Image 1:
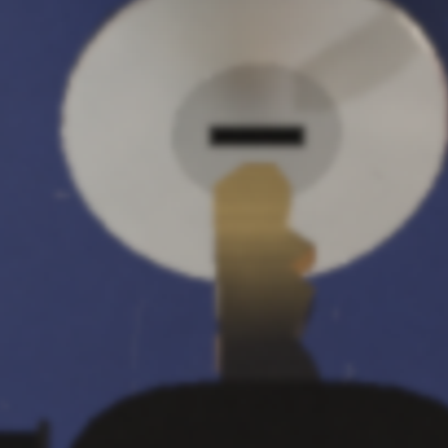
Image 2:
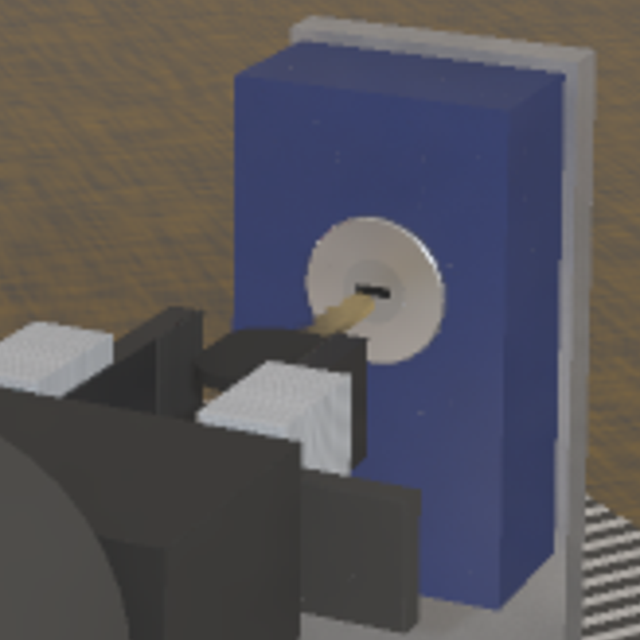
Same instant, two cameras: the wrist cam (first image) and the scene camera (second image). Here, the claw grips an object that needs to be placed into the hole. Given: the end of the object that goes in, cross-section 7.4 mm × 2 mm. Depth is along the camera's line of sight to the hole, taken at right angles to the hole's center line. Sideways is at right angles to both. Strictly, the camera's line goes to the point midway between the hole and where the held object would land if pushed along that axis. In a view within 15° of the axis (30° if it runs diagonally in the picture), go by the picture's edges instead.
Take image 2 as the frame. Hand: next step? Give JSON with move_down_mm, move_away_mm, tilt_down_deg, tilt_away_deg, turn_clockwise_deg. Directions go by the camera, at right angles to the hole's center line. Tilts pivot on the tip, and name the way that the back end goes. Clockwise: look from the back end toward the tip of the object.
{"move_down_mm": 0.0, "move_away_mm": 0.0, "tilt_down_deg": 0, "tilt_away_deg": 0, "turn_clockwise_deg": 0}
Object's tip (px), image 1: (259, 172)
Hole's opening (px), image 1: (256, 135)
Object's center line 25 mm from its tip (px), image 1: (275, 390)
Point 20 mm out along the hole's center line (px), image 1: (268, 297)
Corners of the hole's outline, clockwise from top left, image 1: (208, 124), (306, 124), (304, 147), (207, 147)
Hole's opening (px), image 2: (373, 291)
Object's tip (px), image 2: (363, 298)
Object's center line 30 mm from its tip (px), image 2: (298, 347)
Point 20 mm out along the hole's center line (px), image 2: (331, 322)
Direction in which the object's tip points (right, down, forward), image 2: [0.40, -0.11, 0.91]
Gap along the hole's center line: 5 mm
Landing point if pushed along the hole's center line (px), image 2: (373, 291)
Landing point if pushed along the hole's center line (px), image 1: (257, 135)

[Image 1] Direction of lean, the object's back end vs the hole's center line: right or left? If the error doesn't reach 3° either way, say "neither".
neither

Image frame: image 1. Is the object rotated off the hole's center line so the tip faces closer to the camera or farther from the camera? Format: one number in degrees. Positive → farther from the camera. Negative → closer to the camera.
0

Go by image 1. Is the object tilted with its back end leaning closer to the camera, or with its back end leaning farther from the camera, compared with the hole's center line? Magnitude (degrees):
0°
